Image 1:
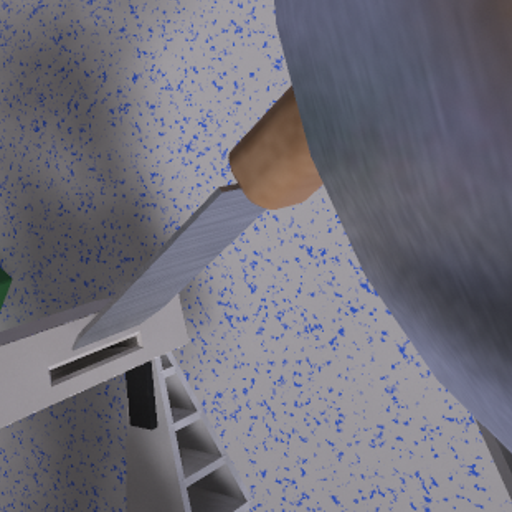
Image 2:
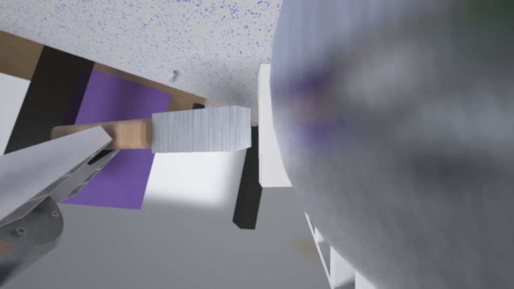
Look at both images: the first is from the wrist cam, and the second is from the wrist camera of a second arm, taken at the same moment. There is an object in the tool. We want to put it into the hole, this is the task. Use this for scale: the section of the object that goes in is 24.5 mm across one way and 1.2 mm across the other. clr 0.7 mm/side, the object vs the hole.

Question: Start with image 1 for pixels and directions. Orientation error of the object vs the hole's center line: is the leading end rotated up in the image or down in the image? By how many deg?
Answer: 22° down
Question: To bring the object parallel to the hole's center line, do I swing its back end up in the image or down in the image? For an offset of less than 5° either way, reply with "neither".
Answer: Down
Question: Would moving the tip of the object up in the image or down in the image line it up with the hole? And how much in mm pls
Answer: 4.4 mm down
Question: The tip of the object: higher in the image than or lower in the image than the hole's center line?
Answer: Higher
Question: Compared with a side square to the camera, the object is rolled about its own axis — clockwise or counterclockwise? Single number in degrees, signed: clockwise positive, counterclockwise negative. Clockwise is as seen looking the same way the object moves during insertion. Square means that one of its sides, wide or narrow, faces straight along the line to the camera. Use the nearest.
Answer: 20
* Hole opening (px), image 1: (98, 356)
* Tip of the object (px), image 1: (107, 336)
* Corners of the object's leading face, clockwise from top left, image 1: (72, 347), (137, 323), (138, 325), (73, 350)
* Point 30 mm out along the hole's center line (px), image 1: (180, 348)
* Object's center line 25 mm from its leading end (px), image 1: (159, 284)
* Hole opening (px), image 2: (260, 126)
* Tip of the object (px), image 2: (250, 127)
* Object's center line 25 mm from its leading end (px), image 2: (208, 130)
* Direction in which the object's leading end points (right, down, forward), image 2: [0.95, -0.03, -0.31]
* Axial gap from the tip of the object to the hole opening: 4.5 mm
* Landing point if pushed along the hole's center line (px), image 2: (259, 127)
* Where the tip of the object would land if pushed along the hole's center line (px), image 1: (96, 337)
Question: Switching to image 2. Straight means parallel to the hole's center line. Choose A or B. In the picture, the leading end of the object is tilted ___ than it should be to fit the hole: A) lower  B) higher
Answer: B
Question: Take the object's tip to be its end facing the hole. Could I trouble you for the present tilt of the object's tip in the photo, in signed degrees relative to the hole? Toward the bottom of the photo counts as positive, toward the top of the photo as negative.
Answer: -3°
